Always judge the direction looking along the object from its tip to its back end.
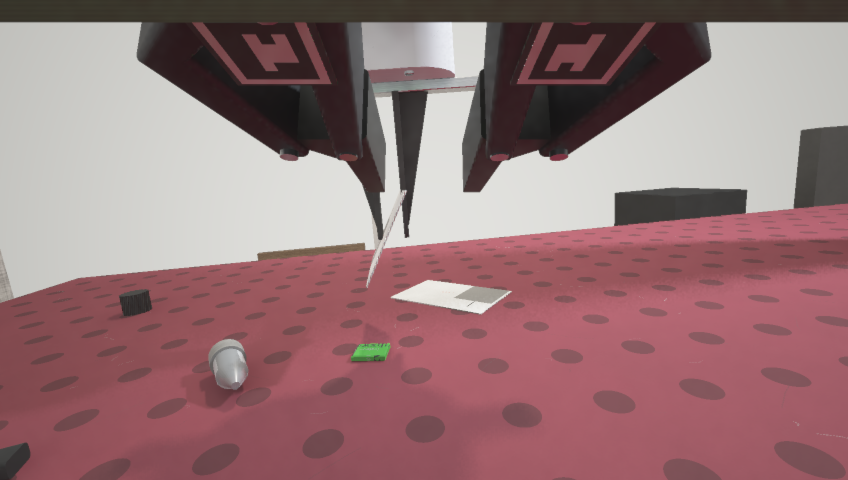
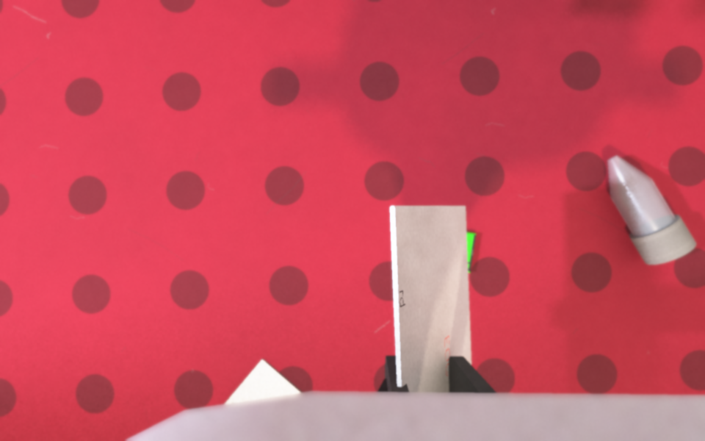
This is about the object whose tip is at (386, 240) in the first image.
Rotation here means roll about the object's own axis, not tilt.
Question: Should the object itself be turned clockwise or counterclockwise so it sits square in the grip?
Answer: Counterclockwise

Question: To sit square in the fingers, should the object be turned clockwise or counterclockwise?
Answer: Counterclockwise
